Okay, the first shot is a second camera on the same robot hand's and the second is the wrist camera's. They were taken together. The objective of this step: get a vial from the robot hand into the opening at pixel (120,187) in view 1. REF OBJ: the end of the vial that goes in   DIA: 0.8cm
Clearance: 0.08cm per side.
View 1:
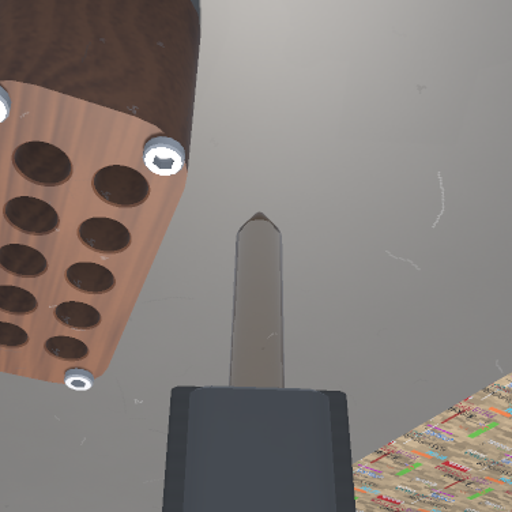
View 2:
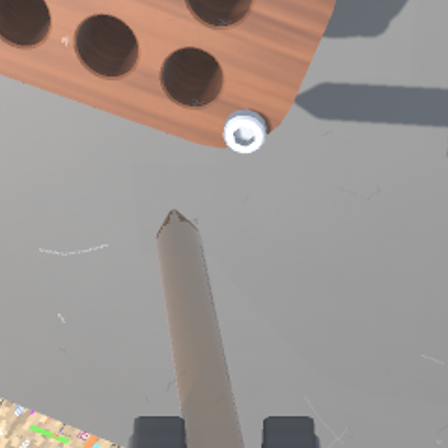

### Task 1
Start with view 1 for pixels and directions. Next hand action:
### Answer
Tilt the vial's back end 14 degrees away from the viewer, pivoting on its tip. Shift the vial 25 mm to the left and 2 mm toward the viewer. Then guide it straight in.

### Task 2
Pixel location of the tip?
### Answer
(259,216)

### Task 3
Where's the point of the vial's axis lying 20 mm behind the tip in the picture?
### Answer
(258,284)

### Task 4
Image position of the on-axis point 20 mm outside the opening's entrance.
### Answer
(107,275)

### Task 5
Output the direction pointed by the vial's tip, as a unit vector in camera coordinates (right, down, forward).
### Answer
[0.01, -0.71, 0.70]

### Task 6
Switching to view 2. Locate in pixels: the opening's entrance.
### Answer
(192,79)

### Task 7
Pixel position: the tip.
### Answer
(173,214)

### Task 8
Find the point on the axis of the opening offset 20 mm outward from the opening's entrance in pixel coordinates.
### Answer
(175,154)

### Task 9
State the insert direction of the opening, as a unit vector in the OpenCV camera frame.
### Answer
[0.10, -0.79, 0.60]

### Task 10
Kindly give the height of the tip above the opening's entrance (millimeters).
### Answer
1

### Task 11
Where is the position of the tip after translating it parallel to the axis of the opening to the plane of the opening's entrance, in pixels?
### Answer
(174,209)

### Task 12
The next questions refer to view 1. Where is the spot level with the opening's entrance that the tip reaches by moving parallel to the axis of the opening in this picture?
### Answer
(259,210)
